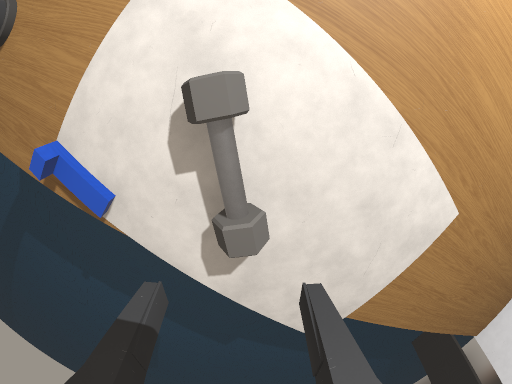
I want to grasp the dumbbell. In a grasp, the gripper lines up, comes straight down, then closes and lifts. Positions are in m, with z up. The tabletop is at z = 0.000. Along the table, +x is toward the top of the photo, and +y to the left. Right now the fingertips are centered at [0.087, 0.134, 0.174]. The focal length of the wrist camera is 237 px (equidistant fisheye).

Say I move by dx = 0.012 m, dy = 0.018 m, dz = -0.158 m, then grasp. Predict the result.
It's held firmly, and lifts cleanly.
